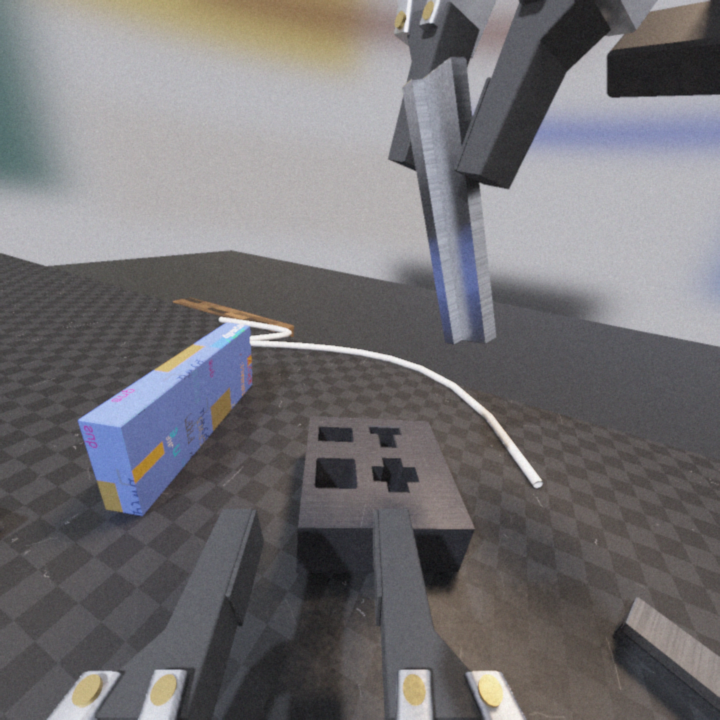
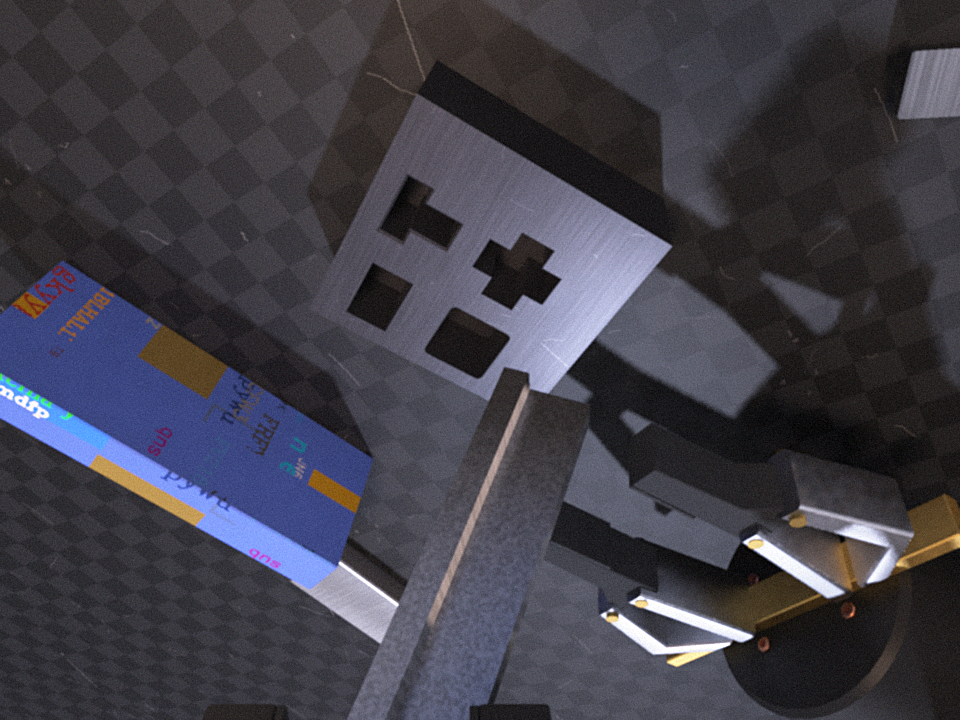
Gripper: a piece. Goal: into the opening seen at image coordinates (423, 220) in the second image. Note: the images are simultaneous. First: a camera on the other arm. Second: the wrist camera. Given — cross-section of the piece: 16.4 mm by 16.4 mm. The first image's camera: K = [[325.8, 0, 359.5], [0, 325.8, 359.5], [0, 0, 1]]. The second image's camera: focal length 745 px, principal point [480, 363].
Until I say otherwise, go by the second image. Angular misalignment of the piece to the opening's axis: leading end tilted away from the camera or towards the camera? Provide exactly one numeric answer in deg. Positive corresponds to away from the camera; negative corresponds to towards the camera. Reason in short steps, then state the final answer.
If it were straight, the piece would be seen about 40° from end-on
It's seen about 57° from end-on
Its back end leans 57 - 40 = 17° away from the camera, so its leading end points towards the camera
=> -17
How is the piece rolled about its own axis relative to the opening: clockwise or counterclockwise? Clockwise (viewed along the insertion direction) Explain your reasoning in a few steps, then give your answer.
Across its leading end, its midline runs from [509, 391] to [587, 412]
Matched to the opening, that would run from [513, 381] to [581, 422]
So it's rolled about 30° counterclockwise
=> counterclockwise
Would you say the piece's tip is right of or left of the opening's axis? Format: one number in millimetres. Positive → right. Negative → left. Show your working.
Leading end at [548, 402], opening at [423, 220]
Gap along the axis ≈ 76.9 mm
Pushed straight in, it lands at [561, 218]
Its miss has a component of 133.9 px right
Scale that way ≈ 3.67 px/mm
Offset = 133.9 / 3.67 = 36.5 mm
=> +36.5
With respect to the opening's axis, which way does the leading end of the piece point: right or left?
right
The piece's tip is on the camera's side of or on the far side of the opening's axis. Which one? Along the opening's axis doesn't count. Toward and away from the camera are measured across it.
camera's side
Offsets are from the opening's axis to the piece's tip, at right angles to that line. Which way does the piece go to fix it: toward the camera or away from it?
Away from the camera, 10.6 mm.
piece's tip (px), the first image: [473, 338]
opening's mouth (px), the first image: [386, 436]
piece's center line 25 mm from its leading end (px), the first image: [465, 279]
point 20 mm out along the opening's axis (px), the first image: [391, 408]
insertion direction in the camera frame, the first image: [-0.11, 0.90, 0.42]
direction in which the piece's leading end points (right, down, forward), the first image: [0.25, 0.90, 0.36]
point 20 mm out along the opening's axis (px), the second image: [409, 256]
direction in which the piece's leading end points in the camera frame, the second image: [0.35, -0.75, 0.56]
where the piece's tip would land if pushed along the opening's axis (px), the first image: [435, 477]
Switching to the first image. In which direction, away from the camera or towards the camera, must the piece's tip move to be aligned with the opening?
away
